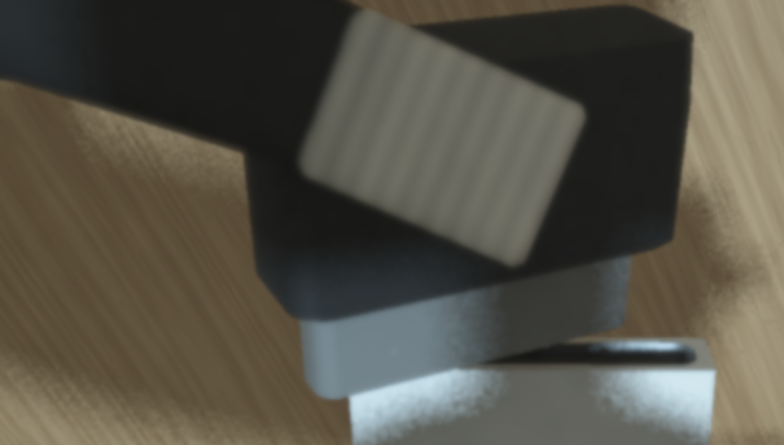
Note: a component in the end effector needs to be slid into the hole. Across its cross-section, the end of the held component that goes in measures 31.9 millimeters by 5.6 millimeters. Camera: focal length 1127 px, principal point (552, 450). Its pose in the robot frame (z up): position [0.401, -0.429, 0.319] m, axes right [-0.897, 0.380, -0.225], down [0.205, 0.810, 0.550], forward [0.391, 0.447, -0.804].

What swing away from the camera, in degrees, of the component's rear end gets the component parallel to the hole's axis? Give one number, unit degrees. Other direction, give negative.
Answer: +10
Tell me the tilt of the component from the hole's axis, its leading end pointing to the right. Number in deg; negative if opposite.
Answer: -2
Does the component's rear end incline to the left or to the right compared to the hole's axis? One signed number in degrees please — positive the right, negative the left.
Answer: +2
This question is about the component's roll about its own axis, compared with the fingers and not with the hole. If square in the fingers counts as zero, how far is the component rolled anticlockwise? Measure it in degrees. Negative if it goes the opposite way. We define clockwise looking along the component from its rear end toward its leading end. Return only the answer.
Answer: +31
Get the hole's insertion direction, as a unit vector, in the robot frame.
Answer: [0.36, 0.92, 0.15]
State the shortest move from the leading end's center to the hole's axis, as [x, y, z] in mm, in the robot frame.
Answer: [-3.1, 2.4, -7.3]
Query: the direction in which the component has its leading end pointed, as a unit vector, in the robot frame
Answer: [0.44, 0.90, -0.01]
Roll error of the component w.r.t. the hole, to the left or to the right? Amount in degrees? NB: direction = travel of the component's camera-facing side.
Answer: right, 30°
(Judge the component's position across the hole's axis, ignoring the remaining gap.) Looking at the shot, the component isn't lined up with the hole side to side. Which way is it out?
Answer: Left
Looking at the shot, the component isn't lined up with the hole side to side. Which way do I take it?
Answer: Right
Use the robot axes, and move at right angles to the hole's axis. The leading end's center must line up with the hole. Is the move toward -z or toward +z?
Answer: -z
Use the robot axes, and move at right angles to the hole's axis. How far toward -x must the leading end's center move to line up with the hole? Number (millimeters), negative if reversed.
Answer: +3.1
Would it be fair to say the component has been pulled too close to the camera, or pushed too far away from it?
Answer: pulled
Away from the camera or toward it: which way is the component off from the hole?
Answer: toward
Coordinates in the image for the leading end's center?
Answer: (473, 348)
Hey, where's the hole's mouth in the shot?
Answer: (532, 352)
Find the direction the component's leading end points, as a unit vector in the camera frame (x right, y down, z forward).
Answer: [-0.05, 0.81, 0.59]
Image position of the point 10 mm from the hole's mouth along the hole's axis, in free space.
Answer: (532, 254)
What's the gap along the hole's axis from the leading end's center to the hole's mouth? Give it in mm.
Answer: 2.8 mm
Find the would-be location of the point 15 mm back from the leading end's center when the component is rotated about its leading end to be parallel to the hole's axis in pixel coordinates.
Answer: (470, 187)
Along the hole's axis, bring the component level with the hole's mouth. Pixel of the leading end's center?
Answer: (474, 376)
